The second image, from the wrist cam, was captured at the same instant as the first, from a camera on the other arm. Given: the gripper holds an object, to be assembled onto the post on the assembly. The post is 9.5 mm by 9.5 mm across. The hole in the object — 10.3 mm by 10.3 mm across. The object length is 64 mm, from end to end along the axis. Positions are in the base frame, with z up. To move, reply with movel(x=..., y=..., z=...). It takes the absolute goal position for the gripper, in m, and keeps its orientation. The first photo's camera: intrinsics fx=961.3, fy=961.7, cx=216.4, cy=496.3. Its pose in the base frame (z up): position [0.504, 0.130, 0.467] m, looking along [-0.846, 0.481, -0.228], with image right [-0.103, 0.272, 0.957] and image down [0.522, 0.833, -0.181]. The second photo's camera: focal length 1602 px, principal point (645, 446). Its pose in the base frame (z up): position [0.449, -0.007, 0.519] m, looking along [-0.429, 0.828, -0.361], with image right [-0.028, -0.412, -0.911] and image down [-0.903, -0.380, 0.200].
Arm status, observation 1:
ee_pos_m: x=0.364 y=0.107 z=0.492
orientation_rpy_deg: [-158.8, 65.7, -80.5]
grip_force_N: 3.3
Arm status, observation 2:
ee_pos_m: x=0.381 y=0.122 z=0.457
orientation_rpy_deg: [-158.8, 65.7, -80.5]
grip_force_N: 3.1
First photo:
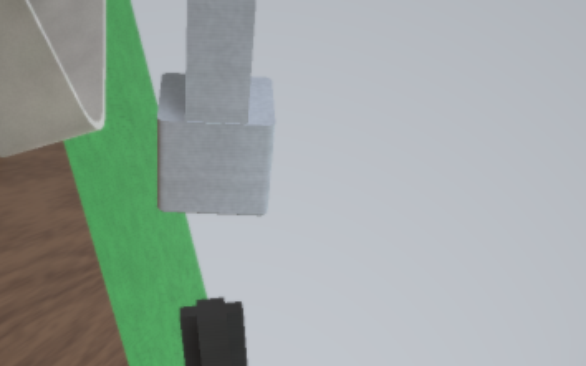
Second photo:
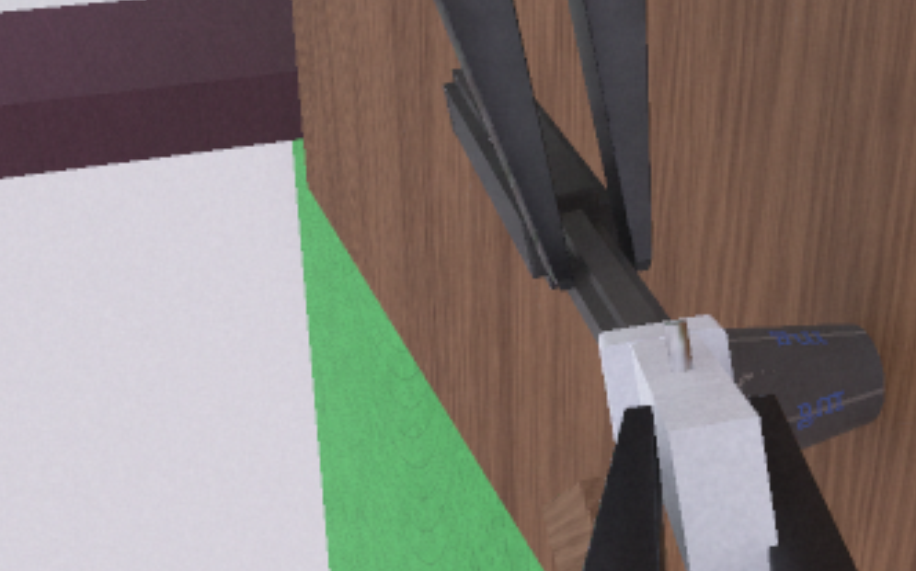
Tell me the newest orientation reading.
[-158.8, 65.7, -80.5]
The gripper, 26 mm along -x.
movel(x=0.355, y=0.122, z=0.457)
